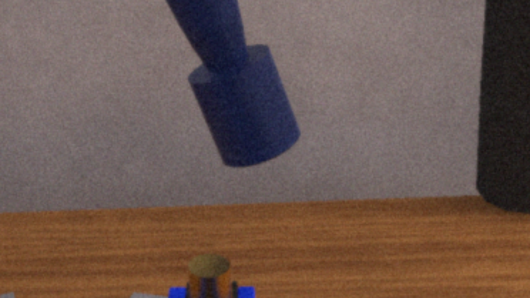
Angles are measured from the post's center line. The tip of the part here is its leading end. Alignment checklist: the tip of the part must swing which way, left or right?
left
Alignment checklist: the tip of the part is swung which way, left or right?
right
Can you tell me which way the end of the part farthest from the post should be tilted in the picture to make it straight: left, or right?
Right
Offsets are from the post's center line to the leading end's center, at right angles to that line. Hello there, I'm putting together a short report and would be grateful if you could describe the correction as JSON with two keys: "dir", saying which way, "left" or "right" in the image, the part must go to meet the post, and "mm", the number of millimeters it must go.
{"dir": "left", "mm": 9.4}
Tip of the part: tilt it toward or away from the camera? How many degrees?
Away, 4°
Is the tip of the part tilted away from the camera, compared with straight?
No
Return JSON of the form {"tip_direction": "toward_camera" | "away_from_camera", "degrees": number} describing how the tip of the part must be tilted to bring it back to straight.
{"tip_direction": "away_from_camera", "degrees": 4}
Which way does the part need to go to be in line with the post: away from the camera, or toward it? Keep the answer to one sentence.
It needs to go toward the camera.
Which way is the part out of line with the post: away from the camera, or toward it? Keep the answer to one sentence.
It is out of line away from the camera.
